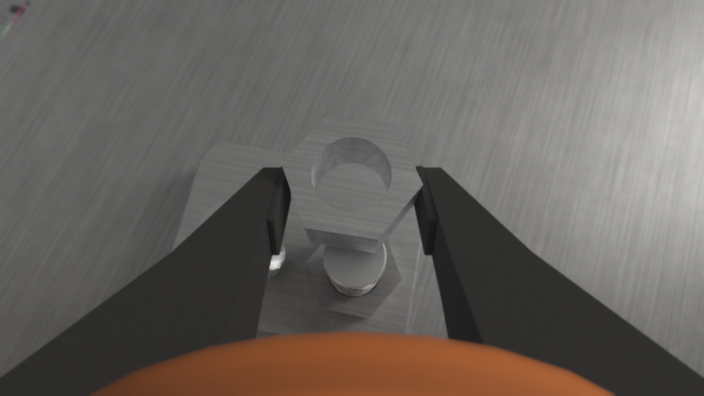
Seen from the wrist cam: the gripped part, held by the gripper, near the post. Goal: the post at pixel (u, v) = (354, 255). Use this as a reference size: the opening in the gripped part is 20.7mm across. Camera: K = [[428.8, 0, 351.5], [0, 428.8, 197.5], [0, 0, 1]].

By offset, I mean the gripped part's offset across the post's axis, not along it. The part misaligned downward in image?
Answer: No

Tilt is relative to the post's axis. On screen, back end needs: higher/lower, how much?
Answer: Lower, 2°

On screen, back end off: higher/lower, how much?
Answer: Higher, 2°

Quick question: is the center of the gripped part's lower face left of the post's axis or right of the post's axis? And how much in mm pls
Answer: 0.9 mm left

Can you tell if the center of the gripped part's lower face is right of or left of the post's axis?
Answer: left

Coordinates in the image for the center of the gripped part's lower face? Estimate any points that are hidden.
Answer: (351, 195)

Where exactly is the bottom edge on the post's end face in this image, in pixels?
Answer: (354, 286)

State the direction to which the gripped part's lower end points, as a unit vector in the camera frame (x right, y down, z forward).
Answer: [0.00, 0.32, 0.95]

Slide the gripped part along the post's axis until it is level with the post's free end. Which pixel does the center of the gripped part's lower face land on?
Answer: (351, 201)

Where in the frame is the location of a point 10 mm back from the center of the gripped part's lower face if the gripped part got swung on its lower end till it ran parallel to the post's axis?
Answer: (351, 184)
